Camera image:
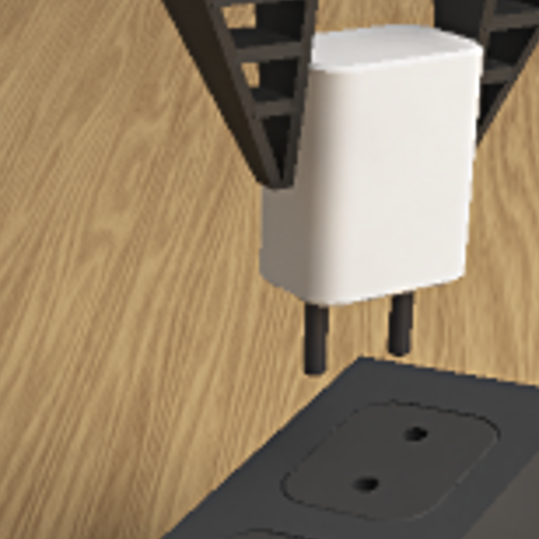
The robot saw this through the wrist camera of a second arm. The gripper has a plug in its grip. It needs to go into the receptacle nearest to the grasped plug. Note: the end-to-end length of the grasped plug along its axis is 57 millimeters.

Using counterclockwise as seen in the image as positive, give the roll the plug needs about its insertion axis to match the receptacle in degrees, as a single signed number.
24
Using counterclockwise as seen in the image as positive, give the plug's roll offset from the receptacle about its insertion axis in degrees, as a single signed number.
-24
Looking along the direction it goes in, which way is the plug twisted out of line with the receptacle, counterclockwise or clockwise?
It's twisted 24° clockwise out of line.
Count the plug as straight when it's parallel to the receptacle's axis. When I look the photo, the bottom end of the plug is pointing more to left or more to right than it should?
left
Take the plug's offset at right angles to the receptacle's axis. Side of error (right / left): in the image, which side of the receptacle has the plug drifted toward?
Left
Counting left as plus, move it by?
-4.3 mm
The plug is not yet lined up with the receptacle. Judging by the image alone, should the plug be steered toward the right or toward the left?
Toward the right
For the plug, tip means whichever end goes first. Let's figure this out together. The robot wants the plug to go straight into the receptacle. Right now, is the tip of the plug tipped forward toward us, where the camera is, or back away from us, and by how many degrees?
Forward toward us, 5 degrees.
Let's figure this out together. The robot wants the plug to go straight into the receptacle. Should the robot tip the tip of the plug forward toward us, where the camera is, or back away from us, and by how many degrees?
Back away from us, 5 degrees.
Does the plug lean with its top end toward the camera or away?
away
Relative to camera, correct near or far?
Near
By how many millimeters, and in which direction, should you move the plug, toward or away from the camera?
2.8 mm toward the camera
